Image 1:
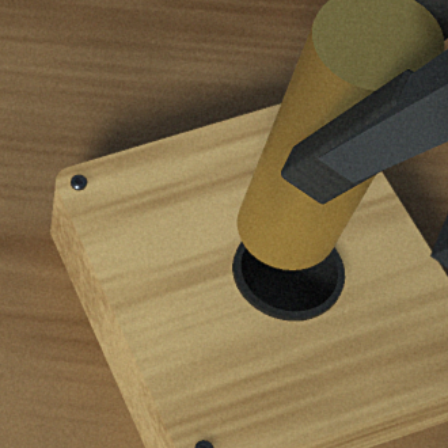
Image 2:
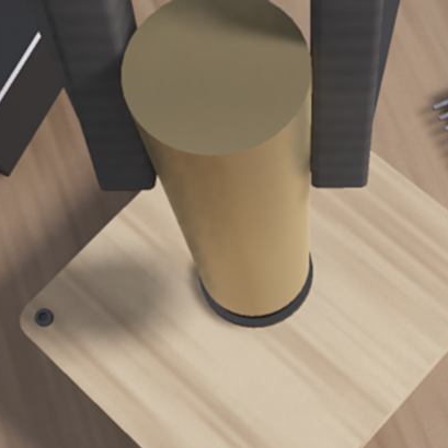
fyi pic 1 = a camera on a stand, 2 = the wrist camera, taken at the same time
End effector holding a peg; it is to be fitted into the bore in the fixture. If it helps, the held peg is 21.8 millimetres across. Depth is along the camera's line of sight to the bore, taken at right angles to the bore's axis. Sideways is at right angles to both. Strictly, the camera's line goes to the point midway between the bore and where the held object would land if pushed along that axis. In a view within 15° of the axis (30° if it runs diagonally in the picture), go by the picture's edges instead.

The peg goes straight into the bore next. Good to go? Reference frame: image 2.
Not yet. Tilt the peg's back end 3 deg left, pivoting on its lower end. Move the peg 4.9 mm away from the camera. Then guide it straight in.
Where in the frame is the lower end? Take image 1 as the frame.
[286, 226]
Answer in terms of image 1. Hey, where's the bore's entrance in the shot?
[289, 269]
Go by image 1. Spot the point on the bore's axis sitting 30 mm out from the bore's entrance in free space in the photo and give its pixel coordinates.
[323, 200]
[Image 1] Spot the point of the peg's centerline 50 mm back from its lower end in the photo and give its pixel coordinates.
[350, 94]
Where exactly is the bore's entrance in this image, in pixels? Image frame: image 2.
[255, 270]
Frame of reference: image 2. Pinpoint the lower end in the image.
[254, 263]
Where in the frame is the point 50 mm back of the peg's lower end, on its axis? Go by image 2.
[229, 139]
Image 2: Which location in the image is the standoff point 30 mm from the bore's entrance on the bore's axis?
[238, 220]
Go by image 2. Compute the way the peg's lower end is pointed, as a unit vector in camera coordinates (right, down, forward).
[0.03, 0.27, 0.96]
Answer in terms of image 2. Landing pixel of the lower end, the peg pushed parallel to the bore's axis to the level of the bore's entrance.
[263, 289]
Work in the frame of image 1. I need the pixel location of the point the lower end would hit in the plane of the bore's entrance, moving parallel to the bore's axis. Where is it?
[268, 266]
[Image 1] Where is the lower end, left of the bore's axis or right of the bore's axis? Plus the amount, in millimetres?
left, 4.6 mm
